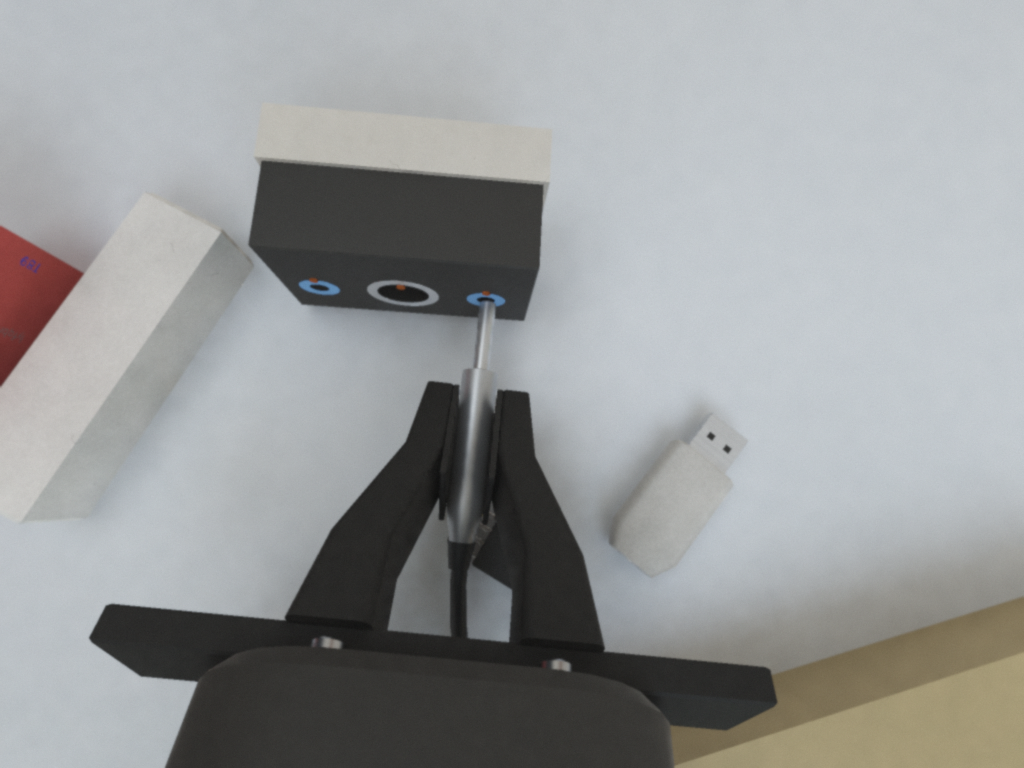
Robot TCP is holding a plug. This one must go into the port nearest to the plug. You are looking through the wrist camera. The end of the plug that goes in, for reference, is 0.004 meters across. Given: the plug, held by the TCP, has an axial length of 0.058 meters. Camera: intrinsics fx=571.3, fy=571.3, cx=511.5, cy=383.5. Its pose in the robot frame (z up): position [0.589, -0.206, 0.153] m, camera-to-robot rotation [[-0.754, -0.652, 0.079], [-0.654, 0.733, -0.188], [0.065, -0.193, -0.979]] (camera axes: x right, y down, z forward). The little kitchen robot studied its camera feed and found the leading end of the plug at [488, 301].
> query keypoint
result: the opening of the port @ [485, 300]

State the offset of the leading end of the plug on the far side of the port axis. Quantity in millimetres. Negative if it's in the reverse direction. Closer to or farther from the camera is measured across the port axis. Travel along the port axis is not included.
+1
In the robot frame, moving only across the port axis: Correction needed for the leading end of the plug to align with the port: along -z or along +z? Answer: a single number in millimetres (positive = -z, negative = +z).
-1
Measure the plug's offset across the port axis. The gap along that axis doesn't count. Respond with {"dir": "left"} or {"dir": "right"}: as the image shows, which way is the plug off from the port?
{"dir": "right"}
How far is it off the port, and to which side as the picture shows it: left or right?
1 mm to the right
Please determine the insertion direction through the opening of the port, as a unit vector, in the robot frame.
[0.61, -0.79, 0.00]
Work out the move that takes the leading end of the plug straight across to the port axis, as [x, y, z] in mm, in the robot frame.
[0.5, 0.4, 0.6]
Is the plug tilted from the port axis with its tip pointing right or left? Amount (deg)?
right, 2°
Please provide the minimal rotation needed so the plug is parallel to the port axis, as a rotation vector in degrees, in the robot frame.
[0, 0, 2]
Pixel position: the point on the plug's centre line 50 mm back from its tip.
[465, 508]
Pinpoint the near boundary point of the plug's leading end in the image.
[488, 299]
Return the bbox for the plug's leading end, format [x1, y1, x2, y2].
[482, 299, 493, 303]
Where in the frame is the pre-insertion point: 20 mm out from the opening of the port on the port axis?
[480, 379]
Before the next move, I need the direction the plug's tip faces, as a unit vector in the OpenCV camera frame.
[0.10, -0.98, 0.19]
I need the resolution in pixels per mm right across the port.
4.1
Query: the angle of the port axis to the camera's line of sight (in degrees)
70°
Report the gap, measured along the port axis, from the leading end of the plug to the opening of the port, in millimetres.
0 mm
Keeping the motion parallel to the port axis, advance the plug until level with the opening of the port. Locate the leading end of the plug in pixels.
[488, 301]
